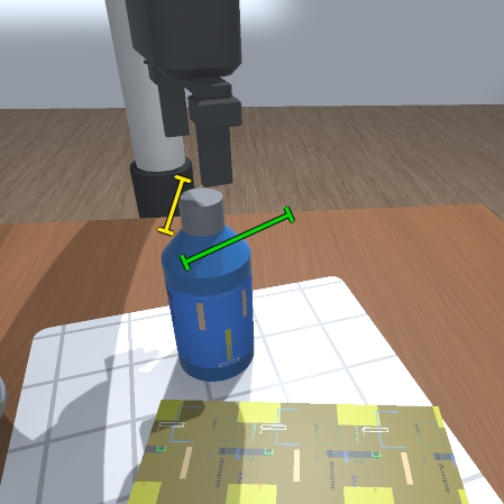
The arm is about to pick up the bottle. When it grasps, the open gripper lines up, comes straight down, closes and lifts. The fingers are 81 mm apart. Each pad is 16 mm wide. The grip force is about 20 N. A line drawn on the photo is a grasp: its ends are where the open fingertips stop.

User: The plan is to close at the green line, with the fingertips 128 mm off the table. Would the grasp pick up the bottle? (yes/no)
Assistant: no
